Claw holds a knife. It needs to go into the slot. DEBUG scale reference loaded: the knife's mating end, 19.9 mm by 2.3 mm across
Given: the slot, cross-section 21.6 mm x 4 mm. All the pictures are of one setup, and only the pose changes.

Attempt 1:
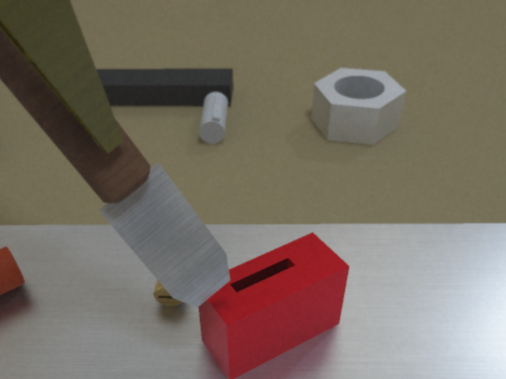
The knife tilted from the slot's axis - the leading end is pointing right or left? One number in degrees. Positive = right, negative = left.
+29
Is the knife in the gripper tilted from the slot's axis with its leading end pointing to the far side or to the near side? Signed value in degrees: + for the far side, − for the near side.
-10
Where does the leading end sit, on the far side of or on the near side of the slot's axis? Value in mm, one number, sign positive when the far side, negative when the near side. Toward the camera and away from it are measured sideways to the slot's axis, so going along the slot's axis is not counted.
-9
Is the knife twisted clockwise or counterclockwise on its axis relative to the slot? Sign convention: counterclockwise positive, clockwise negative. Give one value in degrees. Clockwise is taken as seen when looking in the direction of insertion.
-1
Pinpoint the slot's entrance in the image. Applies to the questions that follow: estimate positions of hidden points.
[263, 274]

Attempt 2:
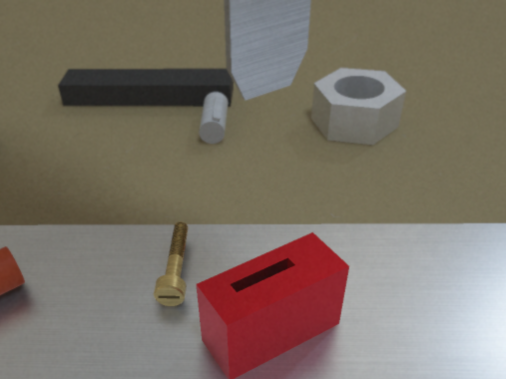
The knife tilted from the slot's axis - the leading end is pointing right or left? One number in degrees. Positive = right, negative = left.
0
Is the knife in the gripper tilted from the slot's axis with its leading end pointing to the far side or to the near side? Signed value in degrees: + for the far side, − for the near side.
0
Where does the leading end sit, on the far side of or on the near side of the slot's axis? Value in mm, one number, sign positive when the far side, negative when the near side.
0
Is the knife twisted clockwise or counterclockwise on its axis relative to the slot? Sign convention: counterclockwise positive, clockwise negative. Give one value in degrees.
0
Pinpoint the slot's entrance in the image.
[263, 274]

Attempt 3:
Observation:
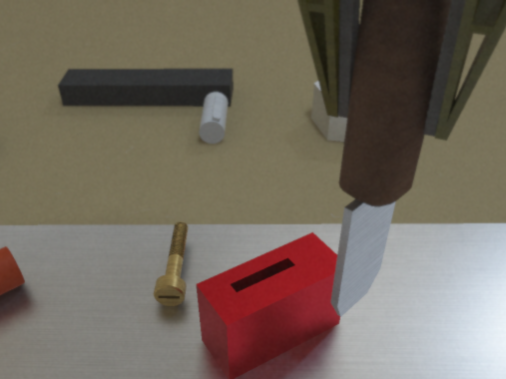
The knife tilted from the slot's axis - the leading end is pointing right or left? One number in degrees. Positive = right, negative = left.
0
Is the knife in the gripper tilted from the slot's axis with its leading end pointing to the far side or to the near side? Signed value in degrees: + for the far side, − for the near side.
0
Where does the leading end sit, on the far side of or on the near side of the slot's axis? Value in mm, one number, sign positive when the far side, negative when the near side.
-8
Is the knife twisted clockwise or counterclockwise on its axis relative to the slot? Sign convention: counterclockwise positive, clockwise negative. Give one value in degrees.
+14
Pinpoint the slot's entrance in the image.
[263, 274]

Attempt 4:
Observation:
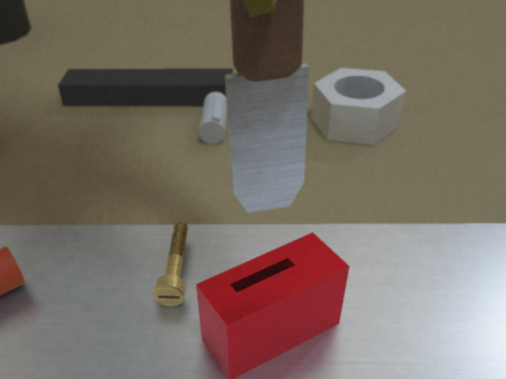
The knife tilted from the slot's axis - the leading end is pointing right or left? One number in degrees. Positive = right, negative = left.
+2
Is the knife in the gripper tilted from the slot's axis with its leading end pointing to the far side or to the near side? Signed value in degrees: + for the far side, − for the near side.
-2
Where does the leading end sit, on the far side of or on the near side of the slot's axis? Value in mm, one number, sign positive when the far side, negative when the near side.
+5
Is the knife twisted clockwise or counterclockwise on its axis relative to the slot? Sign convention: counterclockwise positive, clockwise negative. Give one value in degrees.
-20
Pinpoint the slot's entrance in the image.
[263, 274]

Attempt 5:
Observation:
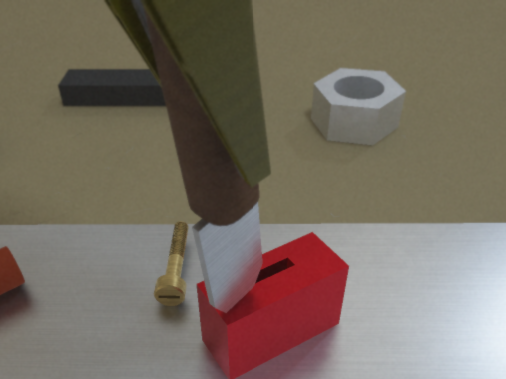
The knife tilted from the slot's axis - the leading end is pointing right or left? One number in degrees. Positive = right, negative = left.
+4
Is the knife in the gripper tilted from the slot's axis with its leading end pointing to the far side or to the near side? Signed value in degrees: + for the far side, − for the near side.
+8
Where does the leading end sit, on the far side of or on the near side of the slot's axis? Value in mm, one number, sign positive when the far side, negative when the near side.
-11
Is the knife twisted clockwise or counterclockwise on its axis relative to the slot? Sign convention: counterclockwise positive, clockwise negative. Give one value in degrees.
+15
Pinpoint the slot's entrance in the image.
[263, 274]

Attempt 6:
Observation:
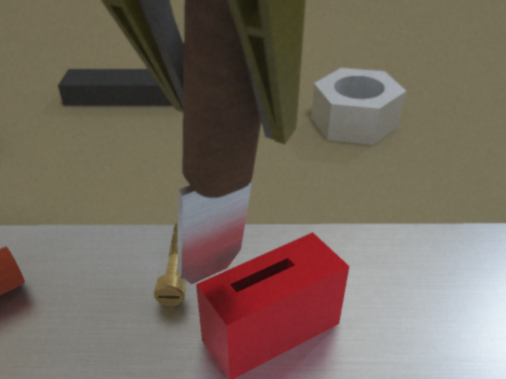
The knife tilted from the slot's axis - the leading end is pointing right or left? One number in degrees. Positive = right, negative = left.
-6
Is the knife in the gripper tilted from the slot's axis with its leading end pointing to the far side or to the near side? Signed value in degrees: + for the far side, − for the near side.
+9
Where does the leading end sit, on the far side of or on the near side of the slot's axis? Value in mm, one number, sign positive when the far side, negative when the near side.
-4
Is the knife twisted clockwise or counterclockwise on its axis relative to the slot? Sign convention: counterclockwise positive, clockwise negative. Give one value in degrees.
+1
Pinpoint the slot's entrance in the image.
[263, 274]

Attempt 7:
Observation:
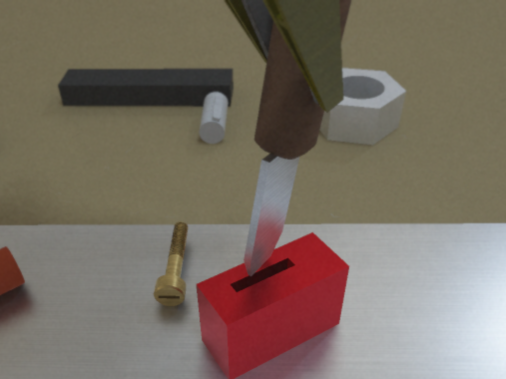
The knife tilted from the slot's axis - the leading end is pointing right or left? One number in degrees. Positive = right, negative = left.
-8
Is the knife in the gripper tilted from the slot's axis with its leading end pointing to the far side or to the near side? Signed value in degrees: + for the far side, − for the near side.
-5
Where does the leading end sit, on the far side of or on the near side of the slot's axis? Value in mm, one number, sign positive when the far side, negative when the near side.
+2
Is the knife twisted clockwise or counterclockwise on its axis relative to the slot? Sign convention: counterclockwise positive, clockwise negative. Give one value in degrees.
+27
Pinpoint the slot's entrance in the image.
[263, 274]

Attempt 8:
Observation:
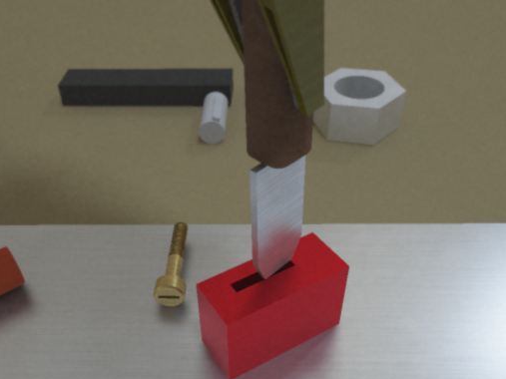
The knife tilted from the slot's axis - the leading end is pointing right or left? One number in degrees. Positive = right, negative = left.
+1
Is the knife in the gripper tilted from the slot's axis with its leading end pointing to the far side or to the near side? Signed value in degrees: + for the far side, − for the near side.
-2
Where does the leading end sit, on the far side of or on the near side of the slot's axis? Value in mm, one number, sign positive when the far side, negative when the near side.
+3
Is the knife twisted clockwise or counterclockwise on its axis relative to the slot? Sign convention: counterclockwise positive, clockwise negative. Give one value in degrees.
+15
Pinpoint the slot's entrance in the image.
[263, 274]
